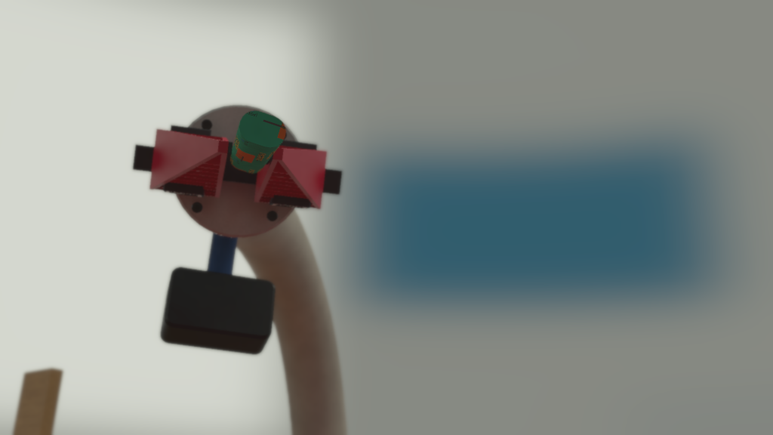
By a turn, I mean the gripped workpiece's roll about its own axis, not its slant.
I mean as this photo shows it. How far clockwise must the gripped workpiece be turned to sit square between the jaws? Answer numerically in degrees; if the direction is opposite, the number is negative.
-10.8

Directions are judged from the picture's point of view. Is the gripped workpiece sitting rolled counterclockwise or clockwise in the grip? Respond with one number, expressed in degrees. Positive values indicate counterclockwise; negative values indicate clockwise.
-10.8
